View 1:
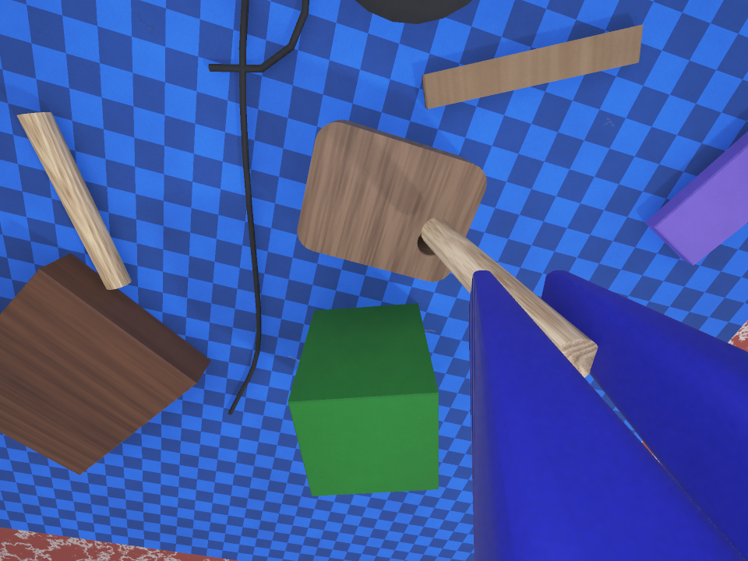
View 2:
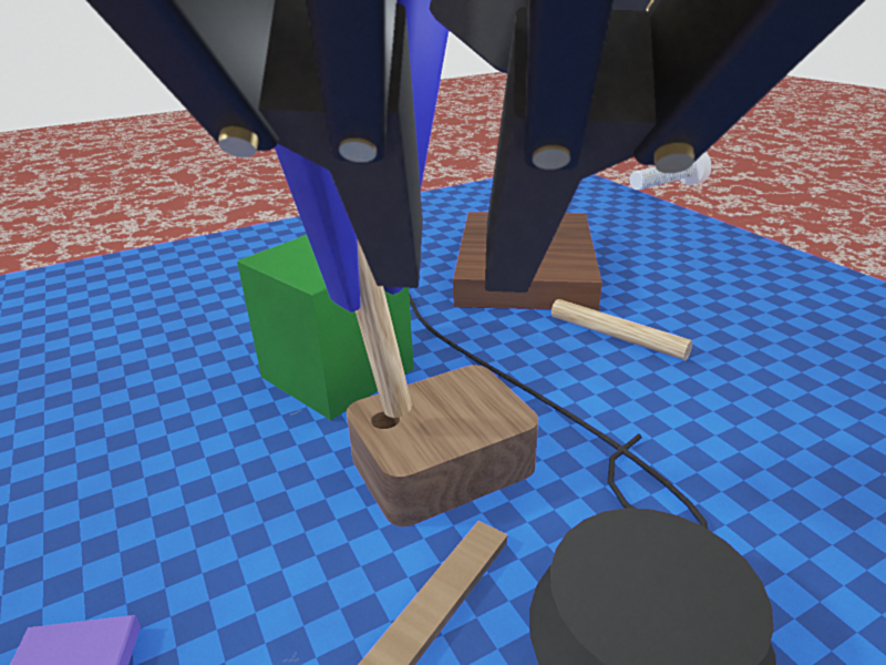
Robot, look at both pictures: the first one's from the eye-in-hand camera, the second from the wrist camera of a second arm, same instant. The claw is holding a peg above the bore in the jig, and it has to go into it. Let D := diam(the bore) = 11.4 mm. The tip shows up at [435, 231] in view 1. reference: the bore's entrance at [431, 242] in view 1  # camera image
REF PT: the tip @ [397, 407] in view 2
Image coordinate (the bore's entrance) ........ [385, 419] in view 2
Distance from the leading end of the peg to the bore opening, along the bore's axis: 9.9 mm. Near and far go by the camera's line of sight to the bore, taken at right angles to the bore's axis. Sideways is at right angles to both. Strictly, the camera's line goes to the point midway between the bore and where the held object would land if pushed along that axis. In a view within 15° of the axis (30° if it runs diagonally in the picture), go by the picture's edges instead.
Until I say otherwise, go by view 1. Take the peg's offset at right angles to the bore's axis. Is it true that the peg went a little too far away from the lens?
No
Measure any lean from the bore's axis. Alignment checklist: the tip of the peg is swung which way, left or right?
left
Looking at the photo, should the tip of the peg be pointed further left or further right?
It should be pointed further right.
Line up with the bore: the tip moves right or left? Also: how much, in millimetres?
left, 3 mm
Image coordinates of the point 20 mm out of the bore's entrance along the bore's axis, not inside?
[439, 262]
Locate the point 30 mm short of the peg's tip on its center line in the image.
[467, 263]
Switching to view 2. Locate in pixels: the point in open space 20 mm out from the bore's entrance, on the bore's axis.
[381, 377]
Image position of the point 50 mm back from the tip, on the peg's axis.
[369, 299]
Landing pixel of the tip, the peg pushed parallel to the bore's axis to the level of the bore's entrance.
[399, 427]
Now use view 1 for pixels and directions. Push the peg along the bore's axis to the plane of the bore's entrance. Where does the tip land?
[431, 223]
